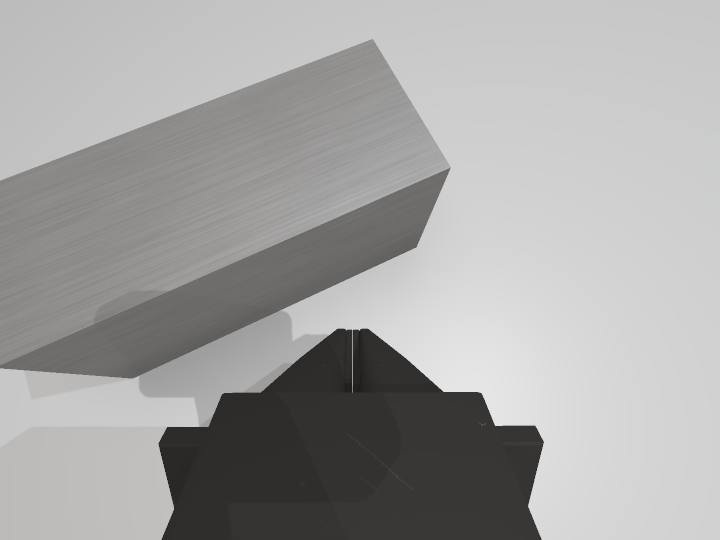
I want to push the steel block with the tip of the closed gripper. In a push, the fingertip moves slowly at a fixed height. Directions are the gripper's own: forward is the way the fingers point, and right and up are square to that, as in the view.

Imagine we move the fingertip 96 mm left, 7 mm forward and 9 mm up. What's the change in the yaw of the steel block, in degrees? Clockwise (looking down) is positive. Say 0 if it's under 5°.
10

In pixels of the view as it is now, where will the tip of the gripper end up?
[92, 305]

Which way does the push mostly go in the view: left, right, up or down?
left
